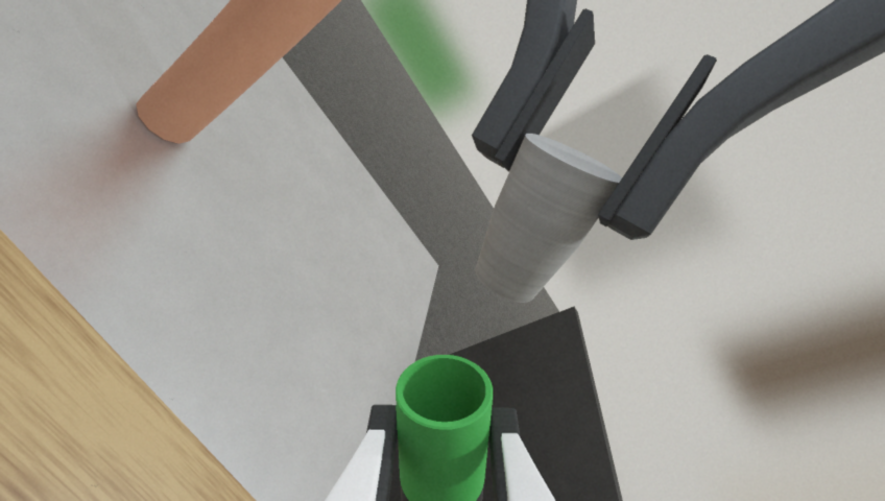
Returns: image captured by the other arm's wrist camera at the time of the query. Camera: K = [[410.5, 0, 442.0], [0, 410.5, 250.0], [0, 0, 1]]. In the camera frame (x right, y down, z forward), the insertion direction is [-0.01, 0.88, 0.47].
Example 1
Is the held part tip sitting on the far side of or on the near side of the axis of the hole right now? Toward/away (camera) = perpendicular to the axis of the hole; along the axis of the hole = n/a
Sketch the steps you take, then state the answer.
Tip at (505, 281), hole at (444, 387)
Gap along the axis ≈ 25.7 mm
Pushed straight in, it lands at (496, 361)
Its miss has a component of 30.2 px to the far side
Scale that way ≈ 2.79 px/mm
Offset = 30.2 / 2.79 = 10.8 mm
So: Far side
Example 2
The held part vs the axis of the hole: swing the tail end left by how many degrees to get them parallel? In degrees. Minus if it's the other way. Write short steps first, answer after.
Tip at (505, 281)
30 mm back along its center line: (567, 169)
If it were straight, that would be at (517, 158)
The difference has a component of 51.1 px right
At about 4.87 px/mm, that's 51.1 / 4.87 = 10.5 mm
Its tail end leans asin(10.5 / 30) = 20° that way, so its tip points left
So: 20
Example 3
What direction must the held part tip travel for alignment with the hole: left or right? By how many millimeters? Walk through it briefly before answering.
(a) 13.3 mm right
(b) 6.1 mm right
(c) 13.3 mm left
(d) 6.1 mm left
Tip at (505, 281), hole at (444, 387)
Gap along the axis ≈ 25.7 mm
Pushed straight in, it lands at (496, 361)
Its miss has a component of 50.9 px right
Scale that way ≈ 3.84 px/mm
Offset = 50.9 / 3.84 = 13.3 mm
So: c
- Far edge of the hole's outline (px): (448, 358)
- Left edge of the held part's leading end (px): (475, 269)
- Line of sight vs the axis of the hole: 44°
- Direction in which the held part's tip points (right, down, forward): [-0.36, 0.81, 0.45]
